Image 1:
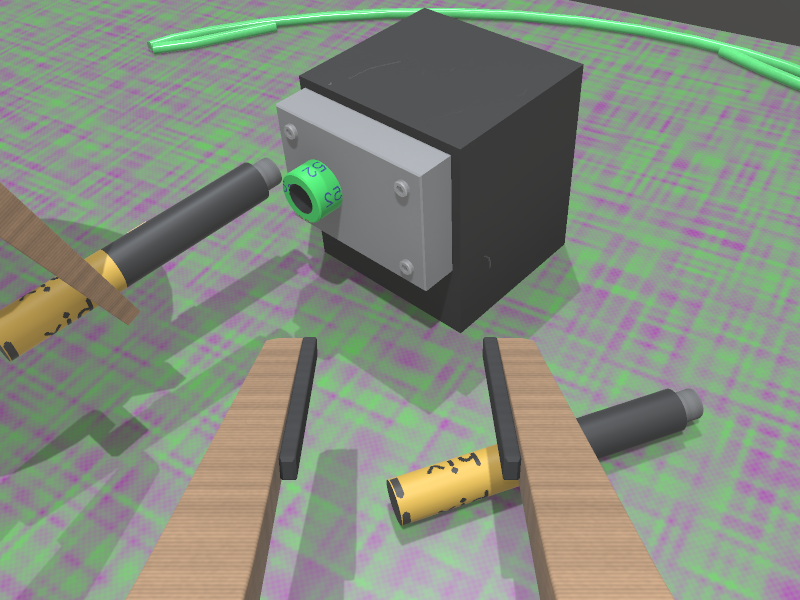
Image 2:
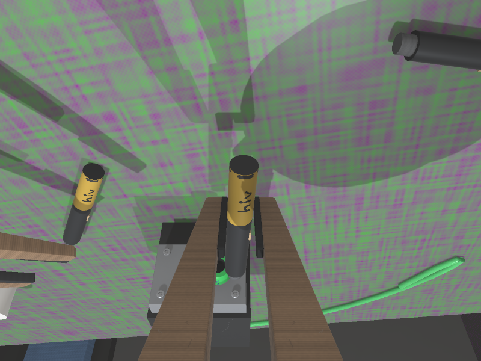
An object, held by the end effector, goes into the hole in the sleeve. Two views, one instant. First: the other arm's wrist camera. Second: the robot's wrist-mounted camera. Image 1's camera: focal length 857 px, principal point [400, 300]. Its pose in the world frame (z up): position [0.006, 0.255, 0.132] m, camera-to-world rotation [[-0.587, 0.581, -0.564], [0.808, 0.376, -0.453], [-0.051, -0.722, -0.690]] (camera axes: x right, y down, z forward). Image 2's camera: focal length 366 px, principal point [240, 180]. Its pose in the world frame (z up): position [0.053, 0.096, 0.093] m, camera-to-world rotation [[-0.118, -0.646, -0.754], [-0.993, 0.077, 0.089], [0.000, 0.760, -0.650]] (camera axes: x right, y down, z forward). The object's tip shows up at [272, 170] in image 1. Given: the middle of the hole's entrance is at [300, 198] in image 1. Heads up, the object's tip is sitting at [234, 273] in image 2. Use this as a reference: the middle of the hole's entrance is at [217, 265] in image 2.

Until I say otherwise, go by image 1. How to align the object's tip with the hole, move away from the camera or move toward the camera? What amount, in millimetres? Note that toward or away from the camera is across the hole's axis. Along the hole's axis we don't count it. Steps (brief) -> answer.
Image 1: tip at [272, 170], hole at [300, 198]
Image 2: tip at [234, 273], hole at [217, 265]
Let g be the gap along the axis, d the offset away from image 1's camera, and s the offset downward in image 1
s ≈ -9.6 mm
In image 1 it looks 1.9 mm out along the axis: 0.87 g + 0.48 d + 0.01 s = 1.9
In image 2 it looks 8.2 mm across the axis (right is positive): 0.83 d - 0.55 s = 8.2
Solving: g = 0.4 mm, d = 3.5 mm
=> 3.5 mm toward
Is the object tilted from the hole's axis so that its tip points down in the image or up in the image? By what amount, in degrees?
0 degrees
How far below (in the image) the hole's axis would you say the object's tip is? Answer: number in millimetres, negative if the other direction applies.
-9.6
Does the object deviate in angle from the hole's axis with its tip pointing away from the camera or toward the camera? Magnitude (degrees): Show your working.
If it were straight, the object would be seen about 62° from end-on
It's seen about 66° from end-on
Its rear end leans 66 - 62 = 4° away from the camera, so its tip points toward the camera
=> 4 degrees toward
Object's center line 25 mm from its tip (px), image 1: [191, 220]
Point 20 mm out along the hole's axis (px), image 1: [238, 238]
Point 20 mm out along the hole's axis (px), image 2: [215, 245]
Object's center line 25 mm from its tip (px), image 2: [237, 245]
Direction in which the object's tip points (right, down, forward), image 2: [-0.05, 0.69, 0.72]
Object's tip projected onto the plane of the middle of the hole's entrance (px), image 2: [234, 274]
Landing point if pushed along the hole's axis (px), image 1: [274, 169]
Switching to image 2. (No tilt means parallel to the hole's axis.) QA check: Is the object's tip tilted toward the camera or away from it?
The tip is tilted 3° toward the camera.
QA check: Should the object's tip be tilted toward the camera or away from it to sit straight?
The tip should be tilted 3° away from the camera.
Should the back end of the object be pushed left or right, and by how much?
Left, 3°
